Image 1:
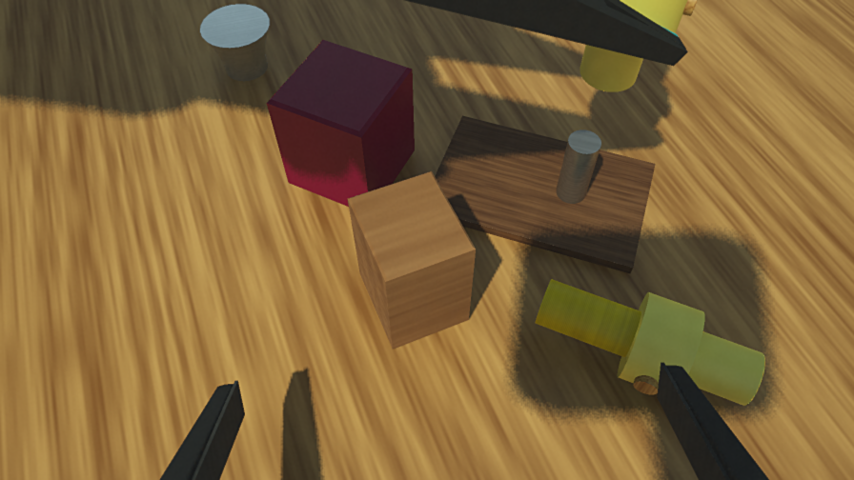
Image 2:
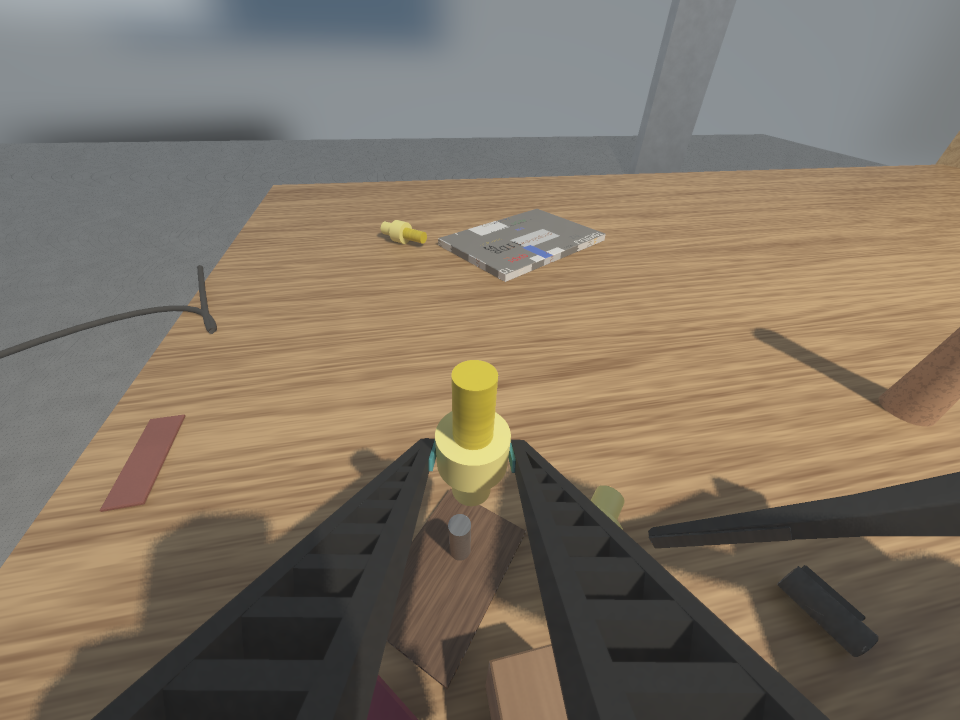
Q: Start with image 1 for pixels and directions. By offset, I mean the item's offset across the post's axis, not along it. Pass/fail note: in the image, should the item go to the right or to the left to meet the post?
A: To the left

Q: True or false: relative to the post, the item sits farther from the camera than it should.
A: False

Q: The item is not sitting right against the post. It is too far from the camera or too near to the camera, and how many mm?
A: Too near to the camera, by 4.6 mm.

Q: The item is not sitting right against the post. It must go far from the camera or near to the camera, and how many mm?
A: Far from the camera, by 4.6 mm.
